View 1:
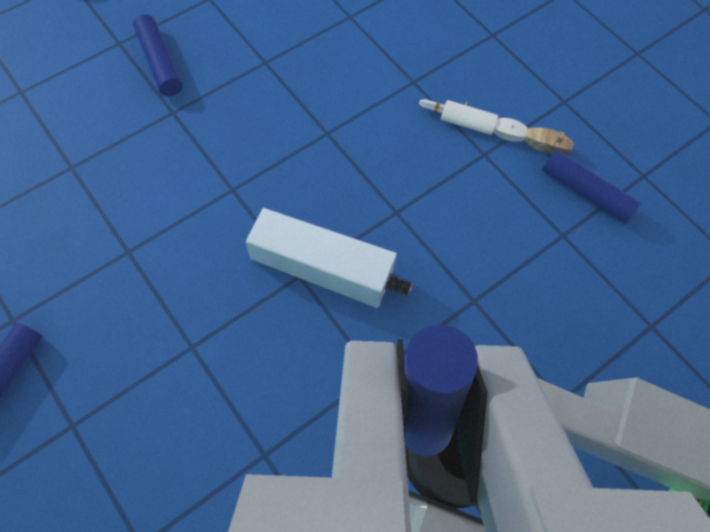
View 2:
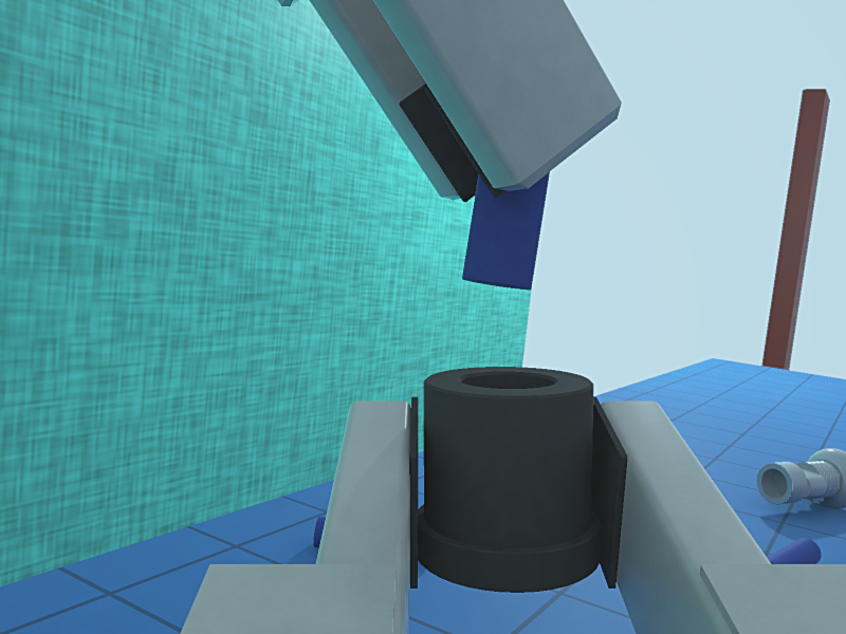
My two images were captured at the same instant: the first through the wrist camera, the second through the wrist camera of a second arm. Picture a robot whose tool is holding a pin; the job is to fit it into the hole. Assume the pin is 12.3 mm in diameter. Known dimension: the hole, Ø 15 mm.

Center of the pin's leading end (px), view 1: (425, 429)
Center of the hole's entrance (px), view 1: (467, 449)
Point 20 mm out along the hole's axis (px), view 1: (481, 445)
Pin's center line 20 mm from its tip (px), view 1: (431, 404)
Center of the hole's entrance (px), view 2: (507, 379)
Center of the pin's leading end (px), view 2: (496, 284)
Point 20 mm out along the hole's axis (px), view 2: (508, 254)
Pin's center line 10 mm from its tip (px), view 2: (505, 227)
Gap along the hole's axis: 15 mm
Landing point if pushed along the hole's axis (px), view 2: (495, 367)
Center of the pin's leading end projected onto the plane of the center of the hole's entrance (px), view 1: (420, 433)
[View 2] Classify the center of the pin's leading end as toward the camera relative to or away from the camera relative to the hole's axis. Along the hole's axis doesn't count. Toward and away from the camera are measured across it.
Away
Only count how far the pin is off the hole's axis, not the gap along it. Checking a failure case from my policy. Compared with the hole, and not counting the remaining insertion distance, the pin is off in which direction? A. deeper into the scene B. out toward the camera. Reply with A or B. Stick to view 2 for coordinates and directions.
A
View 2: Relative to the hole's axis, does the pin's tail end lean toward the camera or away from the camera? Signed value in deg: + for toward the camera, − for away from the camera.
-6
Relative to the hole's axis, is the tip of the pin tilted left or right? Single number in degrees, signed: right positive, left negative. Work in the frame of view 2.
-9
